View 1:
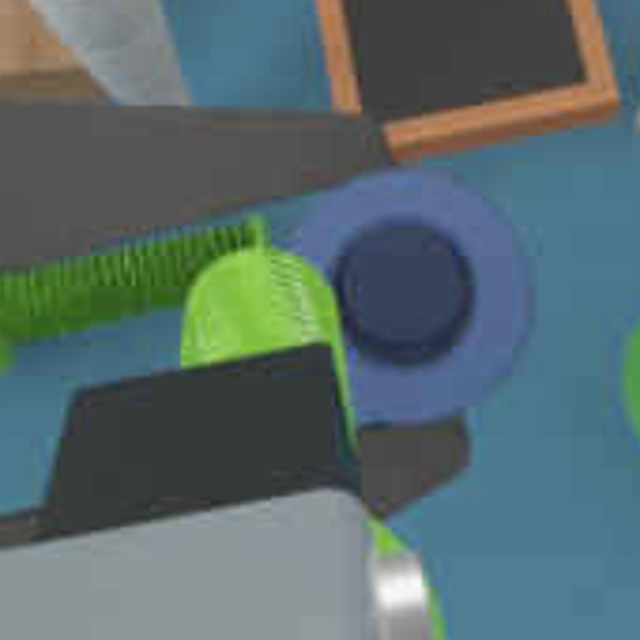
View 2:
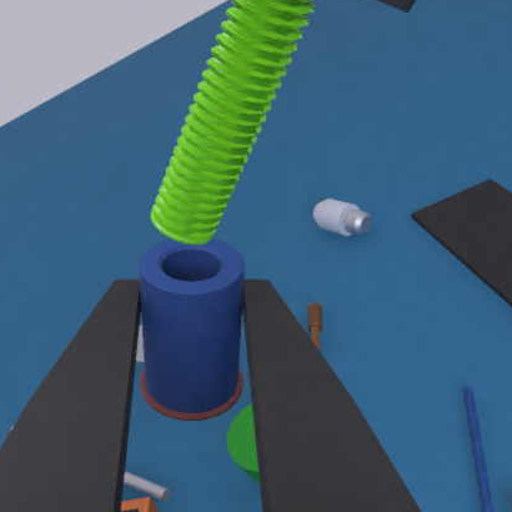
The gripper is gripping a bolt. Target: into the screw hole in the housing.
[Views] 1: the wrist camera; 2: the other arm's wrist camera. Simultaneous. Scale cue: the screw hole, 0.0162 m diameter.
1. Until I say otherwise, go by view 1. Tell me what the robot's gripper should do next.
Tilt the bolt's tail end 4° left and 19° up in the image, pivoting on its tip. Move the bolt 14.7 mm right and 1.4 mm up in the image. Then slide it straight in.
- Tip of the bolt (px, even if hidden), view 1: (260, 317)
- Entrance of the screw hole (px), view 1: (404, 296)
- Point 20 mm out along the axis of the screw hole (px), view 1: (405, 304)
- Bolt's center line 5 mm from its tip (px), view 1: (260, 337)
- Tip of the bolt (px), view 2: (181, 226)
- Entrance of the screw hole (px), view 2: (191, 262)
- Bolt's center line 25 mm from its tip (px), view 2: (220, 131)
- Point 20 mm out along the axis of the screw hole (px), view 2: (191, 195)
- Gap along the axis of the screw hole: 19.5 mm
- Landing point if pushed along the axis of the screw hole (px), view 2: (182, 293)
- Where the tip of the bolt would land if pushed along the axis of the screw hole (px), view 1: (273, 307)
